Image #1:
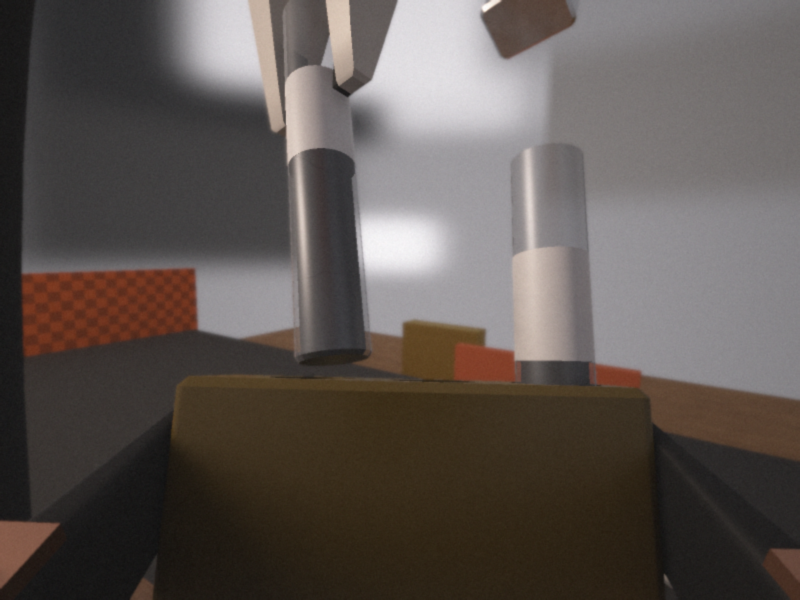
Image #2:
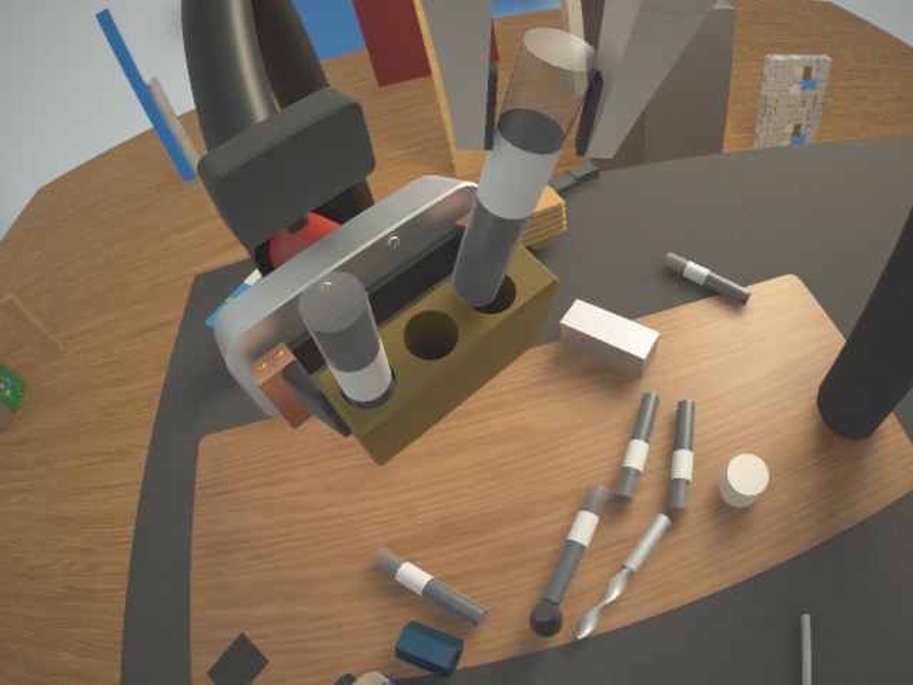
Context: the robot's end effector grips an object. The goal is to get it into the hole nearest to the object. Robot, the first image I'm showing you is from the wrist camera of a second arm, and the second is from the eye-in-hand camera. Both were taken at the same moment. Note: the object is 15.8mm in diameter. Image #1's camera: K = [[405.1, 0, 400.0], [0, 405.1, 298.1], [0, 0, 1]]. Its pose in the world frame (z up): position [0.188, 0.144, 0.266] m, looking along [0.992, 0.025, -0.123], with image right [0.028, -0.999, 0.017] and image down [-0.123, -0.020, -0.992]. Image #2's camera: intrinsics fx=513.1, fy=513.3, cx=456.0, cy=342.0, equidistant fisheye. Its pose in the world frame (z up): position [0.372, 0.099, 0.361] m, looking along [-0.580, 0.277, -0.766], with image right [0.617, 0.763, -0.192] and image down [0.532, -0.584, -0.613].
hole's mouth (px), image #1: [313, 377]
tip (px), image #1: [334, 360]
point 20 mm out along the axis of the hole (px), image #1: [318, 285]
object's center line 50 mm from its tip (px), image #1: [321, 152]
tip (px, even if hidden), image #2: [473, 287]
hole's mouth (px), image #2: [489, 291]
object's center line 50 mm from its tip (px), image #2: [511, 183]
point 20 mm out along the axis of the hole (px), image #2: [493, 256]
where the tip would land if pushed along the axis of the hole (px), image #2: [473, 293]
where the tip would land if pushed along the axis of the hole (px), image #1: [333, 378]

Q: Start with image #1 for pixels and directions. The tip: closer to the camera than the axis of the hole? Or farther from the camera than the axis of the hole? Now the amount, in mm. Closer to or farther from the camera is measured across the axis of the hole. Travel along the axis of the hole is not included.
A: closer, 4 mm

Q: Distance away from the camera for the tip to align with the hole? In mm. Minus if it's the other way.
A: 4

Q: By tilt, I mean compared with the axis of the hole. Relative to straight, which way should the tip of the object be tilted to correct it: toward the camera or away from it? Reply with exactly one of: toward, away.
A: away

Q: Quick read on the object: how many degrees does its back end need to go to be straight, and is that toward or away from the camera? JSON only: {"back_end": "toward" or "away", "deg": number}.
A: {"back_end": "toward", "deg": 8}

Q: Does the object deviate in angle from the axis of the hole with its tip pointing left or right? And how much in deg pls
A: right, 6°

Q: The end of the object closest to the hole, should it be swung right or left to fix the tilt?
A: It should be swung left.

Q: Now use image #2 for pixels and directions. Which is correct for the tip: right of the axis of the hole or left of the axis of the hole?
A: left

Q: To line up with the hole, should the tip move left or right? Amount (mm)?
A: right, 6 mm
